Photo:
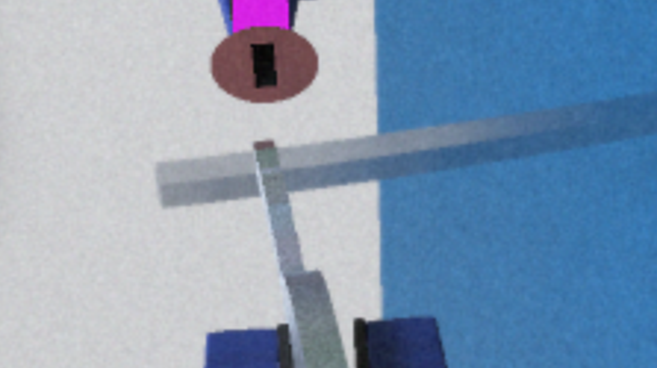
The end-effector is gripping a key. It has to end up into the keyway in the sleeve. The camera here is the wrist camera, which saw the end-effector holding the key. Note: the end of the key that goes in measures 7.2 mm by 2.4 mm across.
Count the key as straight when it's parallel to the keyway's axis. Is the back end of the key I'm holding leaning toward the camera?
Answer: Yes.
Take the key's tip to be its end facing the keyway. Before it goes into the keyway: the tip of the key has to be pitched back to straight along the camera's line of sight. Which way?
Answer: Toward the lens
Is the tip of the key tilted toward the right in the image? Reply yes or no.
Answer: no
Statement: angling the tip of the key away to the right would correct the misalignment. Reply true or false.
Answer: true
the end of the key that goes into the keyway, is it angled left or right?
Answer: left
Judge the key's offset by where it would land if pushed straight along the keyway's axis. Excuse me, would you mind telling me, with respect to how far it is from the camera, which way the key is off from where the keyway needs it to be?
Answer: Too far from the camera
